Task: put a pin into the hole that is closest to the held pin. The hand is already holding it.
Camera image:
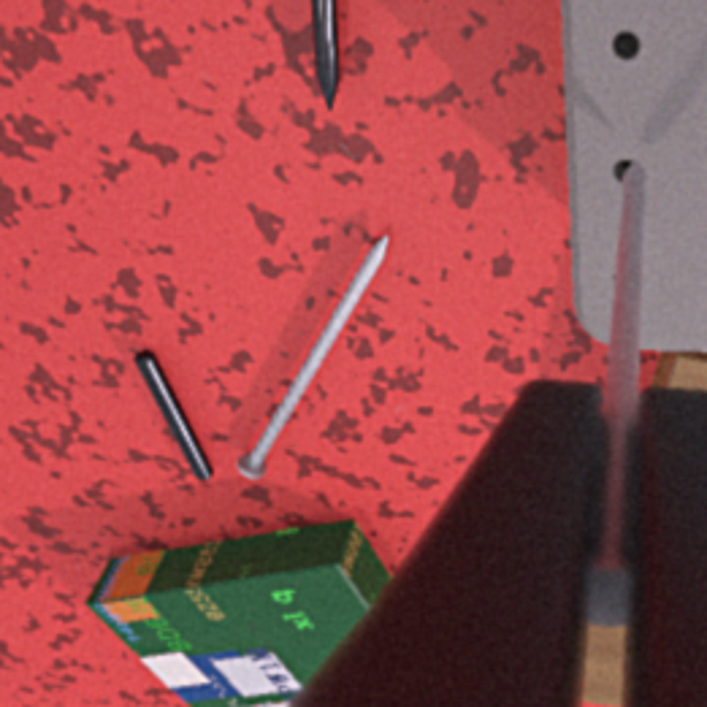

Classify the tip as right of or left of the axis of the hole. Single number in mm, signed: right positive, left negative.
1.3
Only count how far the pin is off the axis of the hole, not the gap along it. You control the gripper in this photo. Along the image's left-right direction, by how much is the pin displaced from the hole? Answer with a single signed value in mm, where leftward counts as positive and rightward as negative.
-1.3 mm
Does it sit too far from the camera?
No.
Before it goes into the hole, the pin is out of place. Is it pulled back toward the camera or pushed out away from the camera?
Pulled back
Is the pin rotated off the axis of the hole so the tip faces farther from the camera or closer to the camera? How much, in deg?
farther, 0.1 degrees
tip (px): [636, 162]
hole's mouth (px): [625, 171]
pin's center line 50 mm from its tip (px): [620, 406]
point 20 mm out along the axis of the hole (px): [619, 249]
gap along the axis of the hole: 2.6 mm
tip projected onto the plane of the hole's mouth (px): [637, 153]
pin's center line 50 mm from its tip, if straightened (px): [621, 407]
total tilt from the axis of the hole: 0.2 degrees
